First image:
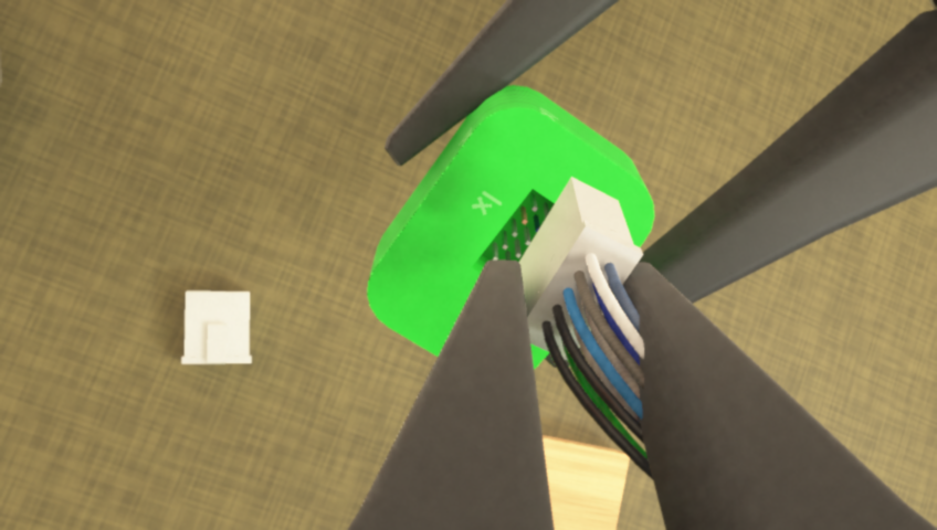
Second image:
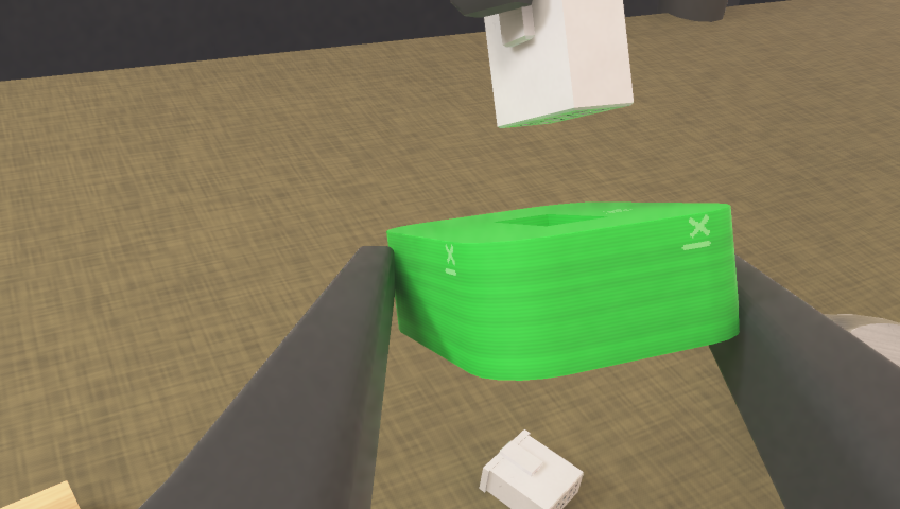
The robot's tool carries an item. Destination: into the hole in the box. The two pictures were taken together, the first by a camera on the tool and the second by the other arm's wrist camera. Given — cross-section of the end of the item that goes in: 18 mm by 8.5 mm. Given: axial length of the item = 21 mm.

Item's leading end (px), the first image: (565, 234)
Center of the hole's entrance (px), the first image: (521, 242)
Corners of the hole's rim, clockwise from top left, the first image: (532, 188), (573, 216), (511, 293), (471, 267)
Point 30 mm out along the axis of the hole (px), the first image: (531, 324)
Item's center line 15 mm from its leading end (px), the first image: (573, 276)
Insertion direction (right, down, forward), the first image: [0.01, -0.43, 0.90]
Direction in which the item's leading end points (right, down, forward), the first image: [0.02, -0.45, 0.90]
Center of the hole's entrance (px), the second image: (547, 219)
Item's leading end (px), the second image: (561, 117)
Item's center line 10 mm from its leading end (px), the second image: (552, 37)
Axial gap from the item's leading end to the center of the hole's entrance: 13.3 mm
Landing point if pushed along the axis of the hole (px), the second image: (572, 222)
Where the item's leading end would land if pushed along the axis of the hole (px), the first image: (558, 204)

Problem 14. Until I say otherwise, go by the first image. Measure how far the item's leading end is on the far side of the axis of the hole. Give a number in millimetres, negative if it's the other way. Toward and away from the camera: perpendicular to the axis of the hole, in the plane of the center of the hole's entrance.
-6.0

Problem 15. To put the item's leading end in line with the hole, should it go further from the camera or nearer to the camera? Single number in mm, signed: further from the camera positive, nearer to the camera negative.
6.0

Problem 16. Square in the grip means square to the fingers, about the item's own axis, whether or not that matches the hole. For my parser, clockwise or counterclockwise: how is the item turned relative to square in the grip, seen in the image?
clockwise

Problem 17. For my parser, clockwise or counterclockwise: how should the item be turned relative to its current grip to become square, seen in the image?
counterclockwise

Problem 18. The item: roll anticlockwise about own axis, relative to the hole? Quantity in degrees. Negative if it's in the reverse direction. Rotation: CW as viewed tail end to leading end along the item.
7

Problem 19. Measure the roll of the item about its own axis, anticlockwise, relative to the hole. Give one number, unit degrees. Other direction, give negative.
7

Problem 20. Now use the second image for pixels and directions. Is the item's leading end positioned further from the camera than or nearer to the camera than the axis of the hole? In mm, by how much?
9.0 mm nearer
